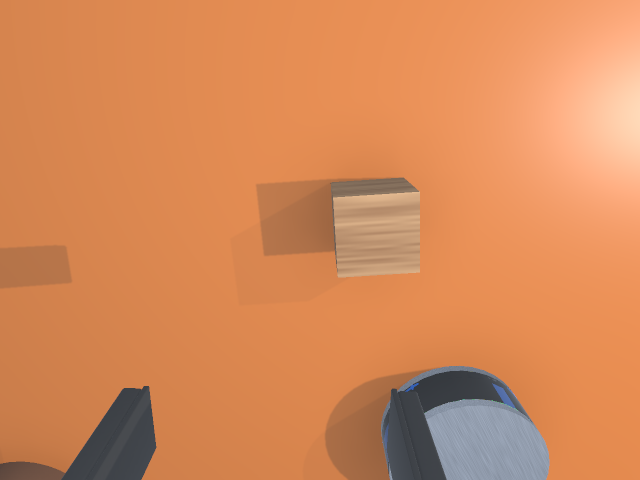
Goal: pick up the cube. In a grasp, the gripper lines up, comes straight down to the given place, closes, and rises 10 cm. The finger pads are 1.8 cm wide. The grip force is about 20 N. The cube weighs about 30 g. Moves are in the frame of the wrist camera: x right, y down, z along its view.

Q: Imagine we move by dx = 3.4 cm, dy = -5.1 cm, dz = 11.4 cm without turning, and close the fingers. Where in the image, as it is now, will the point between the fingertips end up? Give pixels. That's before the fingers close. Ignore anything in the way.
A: (365, 222)

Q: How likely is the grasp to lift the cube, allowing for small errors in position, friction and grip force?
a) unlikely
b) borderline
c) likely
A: c

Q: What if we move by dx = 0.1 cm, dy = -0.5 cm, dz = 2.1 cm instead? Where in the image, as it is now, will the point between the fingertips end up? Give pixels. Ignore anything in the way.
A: (282, 370)

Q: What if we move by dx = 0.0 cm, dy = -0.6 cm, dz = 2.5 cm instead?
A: (280, 364)
